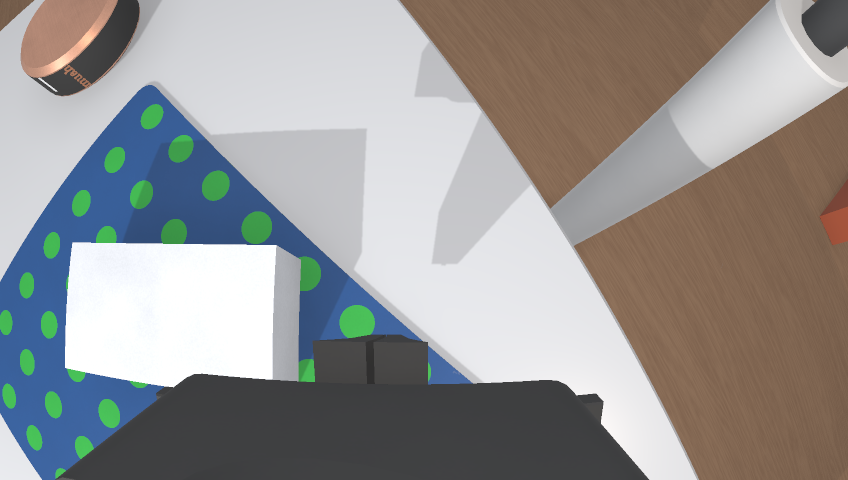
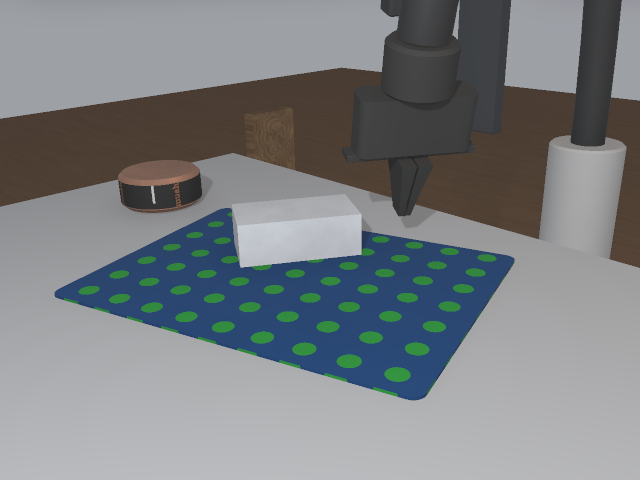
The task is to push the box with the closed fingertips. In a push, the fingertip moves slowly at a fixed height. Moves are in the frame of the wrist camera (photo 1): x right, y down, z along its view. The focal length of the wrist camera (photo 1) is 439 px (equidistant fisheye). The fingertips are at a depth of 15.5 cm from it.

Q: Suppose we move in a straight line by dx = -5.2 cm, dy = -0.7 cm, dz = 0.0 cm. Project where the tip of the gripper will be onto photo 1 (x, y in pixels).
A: (250, 333)

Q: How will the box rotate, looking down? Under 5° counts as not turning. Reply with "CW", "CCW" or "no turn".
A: no turn

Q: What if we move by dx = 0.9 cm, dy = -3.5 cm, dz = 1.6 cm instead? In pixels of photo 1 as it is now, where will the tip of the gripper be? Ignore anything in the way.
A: (411, 256)
